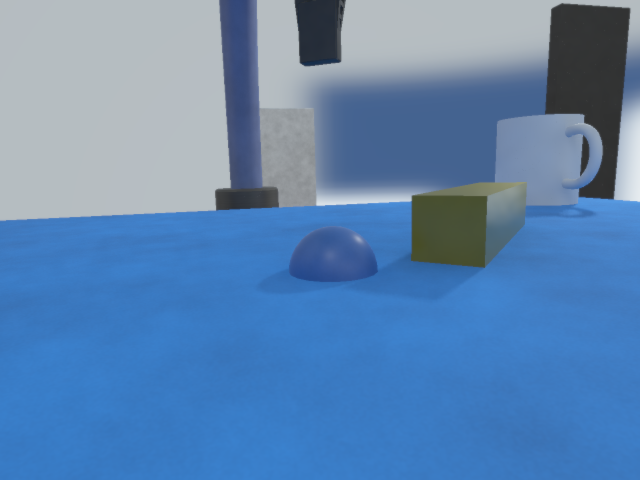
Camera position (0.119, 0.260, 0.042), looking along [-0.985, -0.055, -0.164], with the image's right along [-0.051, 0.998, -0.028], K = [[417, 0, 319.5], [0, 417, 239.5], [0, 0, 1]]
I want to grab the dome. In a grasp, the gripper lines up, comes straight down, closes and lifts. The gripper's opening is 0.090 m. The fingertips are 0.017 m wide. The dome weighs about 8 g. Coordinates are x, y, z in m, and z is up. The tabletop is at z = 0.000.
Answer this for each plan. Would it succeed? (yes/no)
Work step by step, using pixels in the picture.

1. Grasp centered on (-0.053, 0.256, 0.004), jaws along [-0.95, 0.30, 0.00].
Open fingertips: (291, 289) and (361, 242)
Their height above the table: 0.004 m
Way in: clear.
The fingers overlap it by 0.014 m from their tips.
Width at the pads: 0.035 m
Once gripped, the pads press on it about 15° from head-on.
Weight: about 8 g
Center of mass: (332, 254), 0.000 m horizontally from the middle of where it's gripped
The pads can hold that.
Answer: yes
